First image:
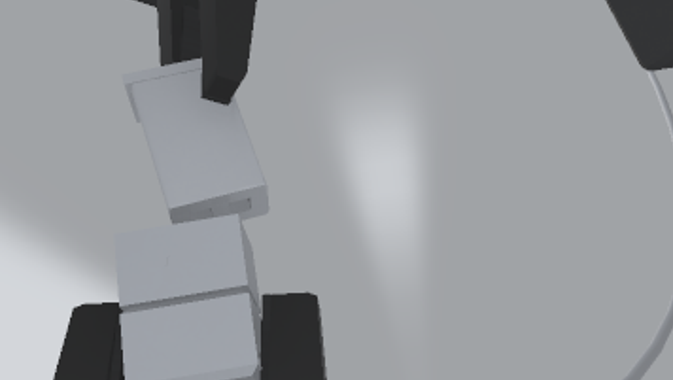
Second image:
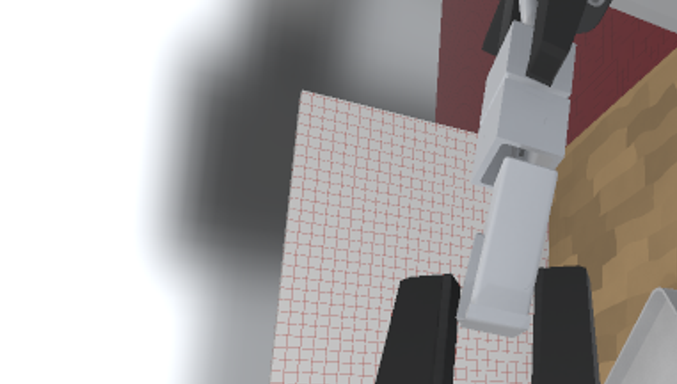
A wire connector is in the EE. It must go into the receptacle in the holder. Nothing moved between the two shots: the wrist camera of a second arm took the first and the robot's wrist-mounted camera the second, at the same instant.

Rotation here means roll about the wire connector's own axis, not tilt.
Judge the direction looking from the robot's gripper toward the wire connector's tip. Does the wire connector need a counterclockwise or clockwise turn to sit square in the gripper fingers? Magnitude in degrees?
Counterclockwise, 22°

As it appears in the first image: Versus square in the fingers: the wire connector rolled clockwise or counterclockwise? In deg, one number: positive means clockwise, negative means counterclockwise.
-22

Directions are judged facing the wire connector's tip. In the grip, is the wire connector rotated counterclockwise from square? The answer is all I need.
Yes
